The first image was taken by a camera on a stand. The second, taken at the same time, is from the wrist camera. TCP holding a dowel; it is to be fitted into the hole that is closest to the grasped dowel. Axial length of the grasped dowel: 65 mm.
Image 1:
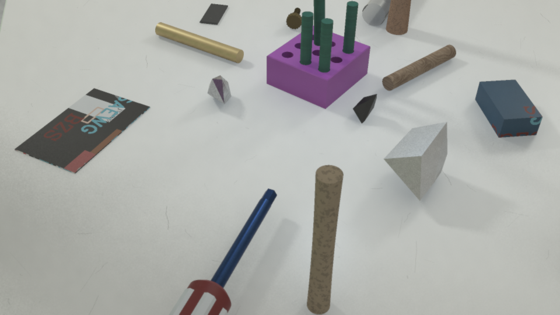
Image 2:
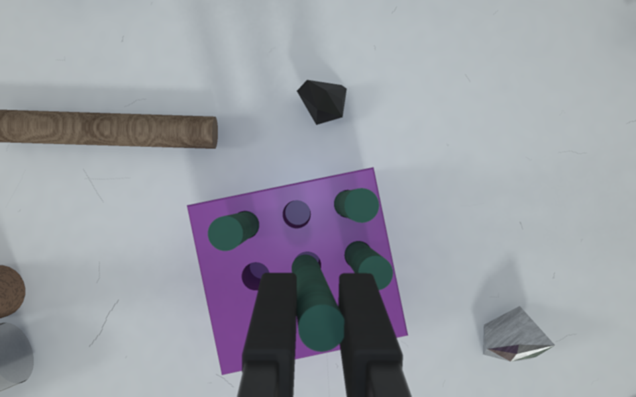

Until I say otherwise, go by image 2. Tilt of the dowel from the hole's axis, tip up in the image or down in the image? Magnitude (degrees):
Up, 2 degrees
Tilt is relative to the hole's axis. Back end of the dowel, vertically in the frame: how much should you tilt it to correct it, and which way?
2°, up
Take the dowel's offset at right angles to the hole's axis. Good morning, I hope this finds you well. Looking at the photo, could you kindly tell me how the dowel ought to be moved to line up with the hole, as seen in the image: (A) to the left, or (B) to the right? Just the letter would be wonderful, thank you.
B
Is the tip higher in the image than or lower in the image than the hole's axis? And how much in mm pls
Higher, 0.3 mm
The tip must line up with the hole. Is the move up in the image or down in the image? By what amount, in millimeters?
Down, 0.3 mm
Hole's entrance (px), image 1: (318, 52)
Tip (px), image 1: (319, 43)
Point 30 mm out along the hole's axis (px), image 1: (320, 18)
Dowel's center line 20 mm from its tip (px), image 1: (319, 20)
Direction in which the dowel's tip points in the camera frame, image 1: [0.04, 0.75, 0.66]
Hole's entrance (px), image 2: (307, 265)
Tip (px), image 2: (305, 268)
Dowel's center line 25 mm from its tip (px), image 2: (309, 284)
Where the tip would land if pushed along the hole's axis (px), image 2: (305, 264)
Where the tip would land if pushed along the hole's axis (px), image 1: (318, 52)
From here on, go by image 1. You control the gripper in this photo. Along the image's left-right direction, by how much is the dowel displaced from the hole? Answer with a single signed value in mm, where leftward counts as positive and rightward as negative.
-0.7 mm
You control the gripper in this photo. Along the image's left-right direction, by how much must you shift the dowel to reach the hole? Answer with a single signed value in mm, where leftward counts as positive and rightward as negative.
+0.7 mm
